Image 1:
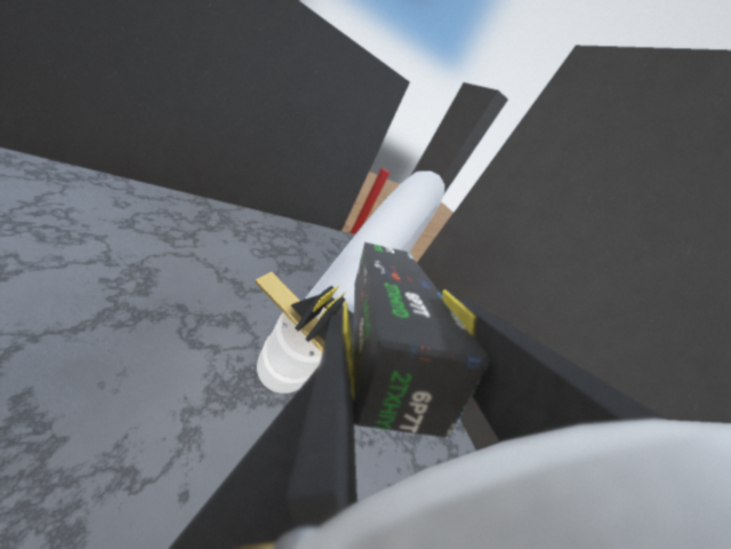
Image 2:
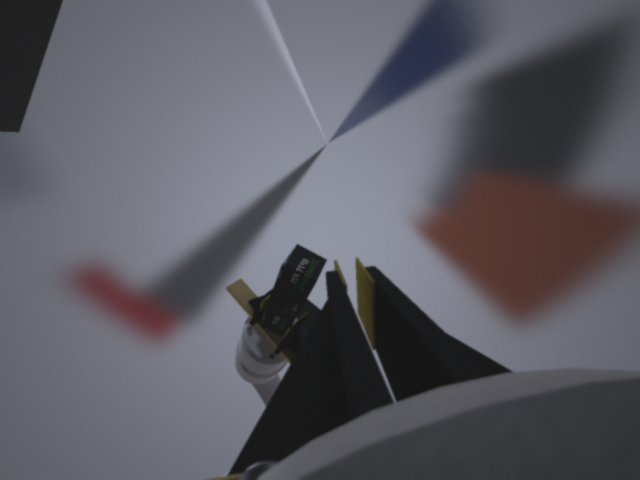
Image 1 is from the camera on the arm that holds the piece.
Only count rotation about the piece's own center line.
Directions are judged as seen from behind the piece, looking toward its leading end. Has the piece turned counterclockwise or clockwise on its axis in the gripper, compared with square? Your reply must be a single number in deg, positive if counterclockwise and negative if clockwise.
-19
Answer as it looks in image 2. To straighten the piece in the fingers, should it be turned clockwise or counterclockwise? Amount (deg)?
Clockwise, 19°
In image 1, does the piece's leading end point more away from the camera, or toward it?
Away
